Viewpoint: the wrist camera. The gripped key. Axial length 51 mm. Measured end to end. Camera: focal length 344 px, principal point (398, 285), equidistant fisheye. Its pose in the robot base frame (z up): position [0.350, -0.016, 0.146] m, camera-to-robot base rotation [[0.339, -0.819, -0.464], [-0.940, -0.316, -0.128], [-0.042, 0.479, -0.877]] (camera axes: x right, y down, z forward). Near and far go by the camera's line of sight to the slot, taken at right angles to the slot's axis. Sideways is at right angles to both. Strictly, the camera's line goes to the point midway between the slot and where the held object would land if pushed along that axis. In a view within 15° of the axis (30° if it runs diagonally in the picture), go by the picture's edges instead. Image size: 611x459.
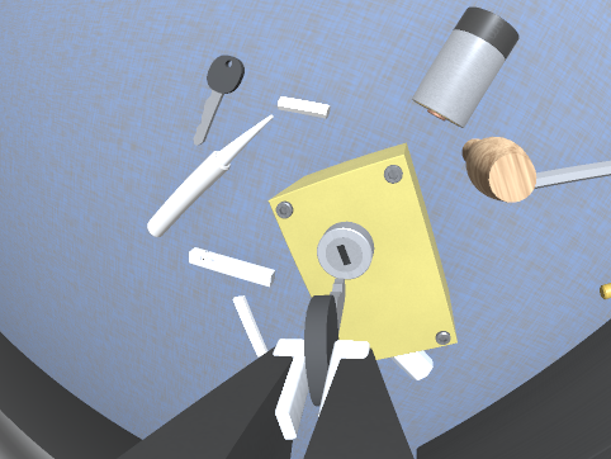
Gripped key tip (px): (340, 283)
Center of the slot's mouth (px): (343, 255)
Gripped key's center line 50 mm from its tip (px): (318, 374)
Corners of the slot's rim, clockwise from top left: (336, 246), (343, 244), (351, 263), (344, 265)
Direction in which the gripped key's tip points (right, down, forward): [-0.08, -0.30, 0.95]
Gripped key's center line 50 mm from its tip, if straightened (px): (293, 413)
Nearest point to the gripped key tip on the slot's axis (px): (330, 286)
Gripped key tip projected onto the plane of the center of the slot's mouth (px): (353, 253)

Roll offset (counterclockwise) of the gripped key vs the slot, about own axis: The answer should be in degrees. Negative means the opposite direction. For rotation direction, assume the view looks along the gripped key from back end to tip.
-17

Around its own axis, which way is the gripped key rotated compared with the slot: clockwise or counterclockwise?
Clockwise

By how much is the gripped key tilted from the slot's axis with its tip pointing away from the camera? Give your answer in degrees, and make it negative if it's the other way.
13

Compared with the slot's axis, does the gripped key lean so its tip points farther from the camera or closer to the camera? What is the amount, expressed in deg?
Farther, 13 degrees

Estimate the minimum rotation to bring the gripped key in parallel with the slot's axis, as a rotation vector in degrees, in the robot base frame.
[-3, -13, 0]

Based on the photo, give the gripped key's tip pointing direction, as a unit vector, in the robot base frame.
[-0.22, 0.05, -0.97]

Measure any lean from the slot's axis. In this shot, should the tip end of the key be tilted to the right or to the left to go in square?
It should be tilted to the right.

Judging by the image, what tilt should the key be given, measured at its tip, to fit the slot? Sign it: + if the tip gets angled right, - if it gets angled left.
2°

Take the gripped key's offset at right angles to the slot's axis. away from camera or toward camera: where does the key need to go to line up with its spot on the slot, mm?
away from camera, 2.2 mm

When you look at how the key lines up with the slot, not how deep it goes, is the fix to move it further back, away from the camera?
Yes
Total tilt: 13 degrees
